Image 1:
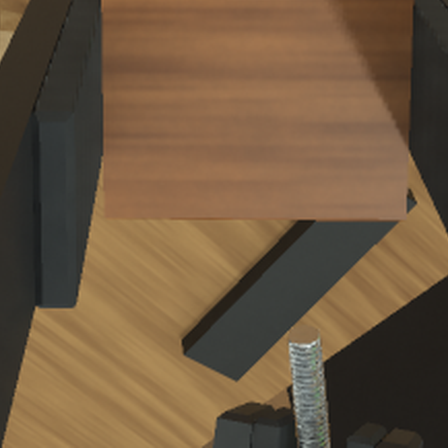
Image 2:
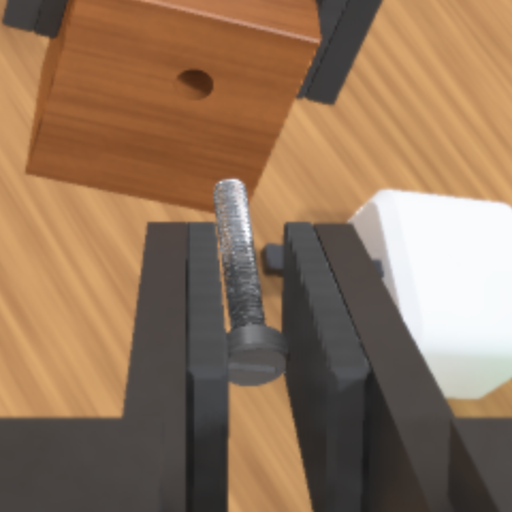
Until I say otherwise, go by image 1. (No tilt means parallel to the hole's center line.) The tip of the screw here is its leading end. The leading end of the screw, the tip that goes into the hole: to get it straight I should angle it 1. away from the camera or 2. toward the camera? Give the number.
1

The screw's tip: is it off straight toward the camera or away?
Toward, by 3°.

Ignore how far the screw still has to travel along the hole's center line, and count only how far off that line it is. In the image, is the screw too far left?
No

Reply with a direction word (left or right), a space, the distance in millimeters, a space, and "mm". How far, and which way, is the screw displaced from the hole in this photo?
right 3.1 mm

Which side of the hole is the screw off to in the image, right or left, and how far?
Right, 3.1 mm

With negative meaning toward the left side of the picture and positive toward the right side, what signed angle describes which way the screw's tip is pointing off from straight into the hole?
-6°
